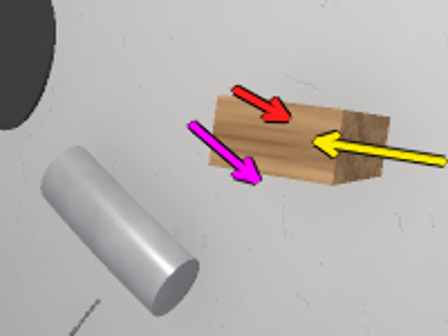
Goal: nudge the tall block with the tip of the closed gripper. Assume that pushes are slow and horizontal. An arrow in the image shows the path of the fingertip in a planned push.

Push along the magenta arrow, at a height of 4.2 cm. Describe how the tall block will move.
It slides, and turns counterclockwise by about 25° (seen from above).
